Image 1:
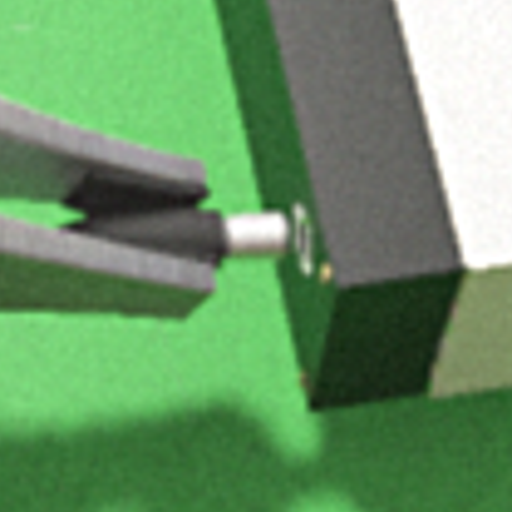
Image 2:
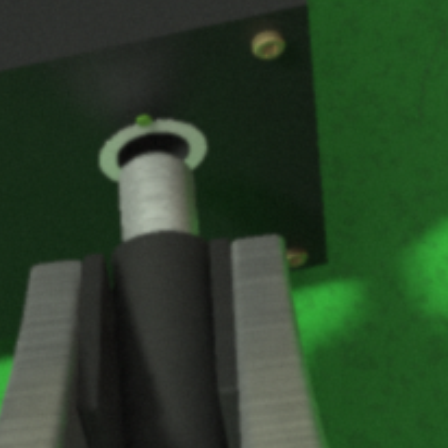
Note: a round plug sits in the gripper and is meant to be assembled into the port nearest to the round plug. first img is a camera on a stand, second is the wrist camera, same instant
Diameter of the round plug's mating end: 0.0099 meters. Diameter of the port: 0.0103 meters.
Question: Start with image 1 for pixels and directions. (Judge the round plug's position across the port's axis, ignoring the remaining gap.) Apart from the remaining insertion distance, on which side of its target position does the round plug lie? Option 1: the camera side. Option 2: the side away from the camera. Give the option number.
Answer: 1
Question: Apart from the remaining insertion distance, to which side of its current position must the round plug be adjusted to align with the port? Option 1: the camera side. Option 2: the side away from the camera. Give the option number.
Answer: 2
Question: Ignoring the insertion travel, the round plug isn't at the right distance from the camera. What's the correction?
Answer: Move it farther from the camera.
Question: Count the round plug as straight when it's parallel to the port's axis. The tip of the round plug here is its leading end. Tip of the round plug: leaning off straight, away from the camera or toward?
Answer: Toward
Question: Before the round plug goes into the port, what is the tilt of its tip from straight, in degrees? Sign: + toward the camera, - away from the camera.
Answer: +2°
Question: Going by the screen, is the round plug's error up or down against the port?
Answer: The error is up on the screen.
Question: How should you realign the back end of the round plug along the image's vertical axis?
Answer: Tilt it down
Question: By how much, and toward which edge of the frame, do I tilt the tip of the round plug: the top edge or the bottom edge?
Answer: 6° toward the top edge
